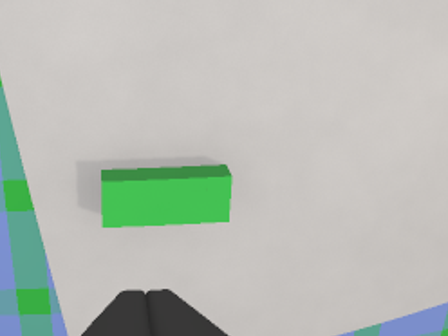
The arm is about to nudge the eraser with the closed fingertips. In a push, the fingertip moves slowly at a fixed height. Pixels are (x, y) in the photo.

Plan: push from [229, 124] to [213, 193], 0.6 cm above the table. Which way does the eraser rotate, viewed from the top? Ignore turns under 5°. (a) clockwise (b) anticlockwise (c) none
a
